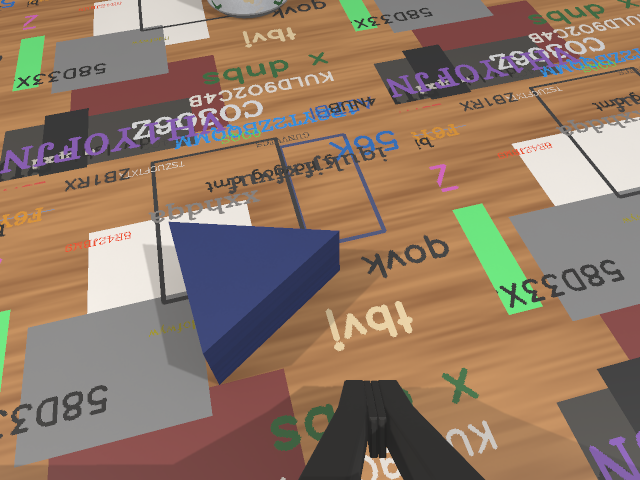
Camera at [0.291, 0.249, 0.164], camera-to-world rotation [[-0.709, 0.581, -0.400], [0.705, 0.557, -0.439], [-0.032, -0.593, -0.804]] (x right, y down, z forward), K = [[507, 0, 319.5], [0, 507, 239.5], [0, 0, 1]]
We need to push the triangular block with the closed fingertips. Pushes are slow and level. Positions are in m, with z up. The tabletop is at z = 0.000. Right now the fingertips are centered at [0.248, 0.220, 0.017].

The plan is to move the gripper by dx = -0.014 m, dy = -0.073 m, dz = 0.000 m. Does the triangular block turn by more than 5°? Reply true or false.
true
